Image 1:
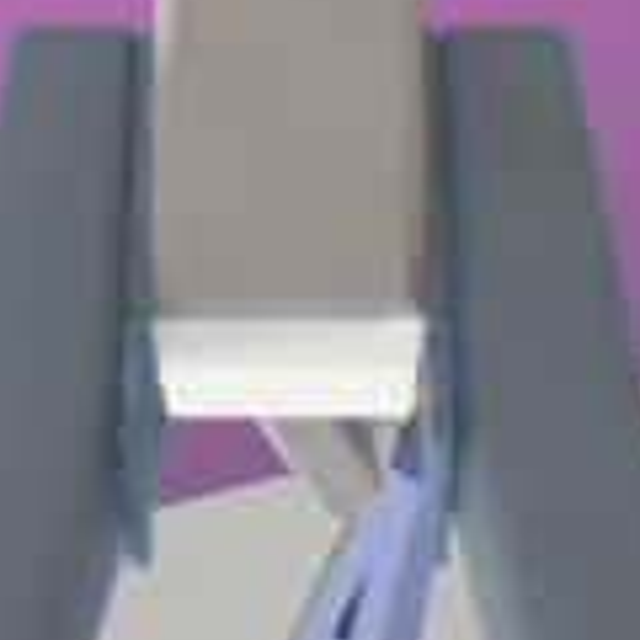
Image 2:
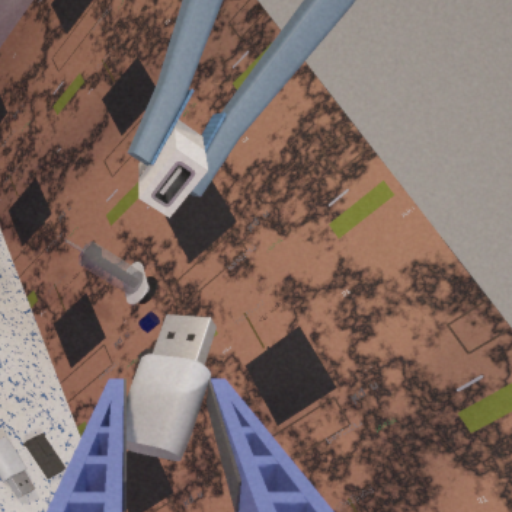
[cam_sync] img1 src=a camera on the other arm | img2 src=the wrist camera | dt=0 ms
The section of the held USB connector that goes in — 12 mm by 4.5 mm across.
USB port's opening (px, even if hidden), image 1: (288, 229)
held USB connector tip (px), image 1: (315, 446)
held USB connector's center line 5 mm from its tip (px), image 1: (312, 421)
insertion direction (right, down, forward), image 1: [0.00, -0.24, -0.97]
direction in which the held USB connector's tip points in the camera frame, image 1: [0.04, 0.29, -0.95]
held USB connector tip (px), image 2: (191, 320)
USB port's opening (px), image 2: (172, 184)
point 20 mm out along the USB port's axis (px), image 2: (175, 219)
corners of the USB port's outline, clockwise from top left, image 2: (178, 163), (192, 173), (167, 204), (153, 196)
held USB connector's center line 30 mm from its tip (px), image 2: (151, 435)
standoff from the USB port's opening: 64 mm
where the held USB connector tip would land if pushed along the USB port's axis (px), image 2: (178, 187)
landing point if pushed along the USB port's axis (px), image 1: (326, 235)
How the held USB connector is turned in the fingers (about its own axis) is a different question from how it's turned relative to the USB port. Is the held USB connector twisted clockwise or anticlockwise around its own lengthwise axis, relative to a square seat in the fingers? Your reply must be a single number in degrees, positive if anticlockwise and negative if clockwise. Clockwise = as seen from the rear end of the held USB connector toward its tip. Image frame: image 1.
+28
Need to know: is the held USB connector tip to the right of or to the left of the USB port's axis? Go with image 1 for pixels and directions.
right
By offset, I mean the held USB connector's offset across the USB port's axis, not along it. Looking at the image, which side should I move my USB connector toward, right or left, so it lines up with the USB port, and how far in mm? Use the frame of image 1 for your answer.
Left, 2 mm
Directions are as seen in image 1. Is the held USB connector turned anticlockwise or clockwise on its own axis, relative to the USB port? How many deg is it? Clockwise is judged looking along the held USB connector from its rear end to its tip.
clockwise, 32°
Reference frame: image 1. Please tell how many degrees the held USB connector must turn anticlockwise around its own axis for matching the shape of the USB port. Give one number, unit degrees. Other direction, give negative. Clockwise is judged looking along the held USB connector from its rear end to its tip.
+32
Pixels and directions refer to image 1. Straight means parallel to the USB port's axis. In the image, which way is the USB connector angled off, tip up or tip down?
Tip down
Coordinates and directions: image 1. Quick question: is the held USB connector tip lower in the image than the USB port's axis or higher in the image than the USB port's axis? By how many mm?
0 mm
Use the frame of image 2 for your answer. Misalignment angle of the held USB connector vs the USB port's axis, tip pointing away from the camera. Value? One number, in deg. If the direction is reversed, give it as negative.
-23
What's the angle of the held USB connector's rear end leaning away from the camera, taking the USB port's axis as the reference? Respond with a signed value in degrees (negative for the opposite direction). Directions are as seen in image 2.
+23
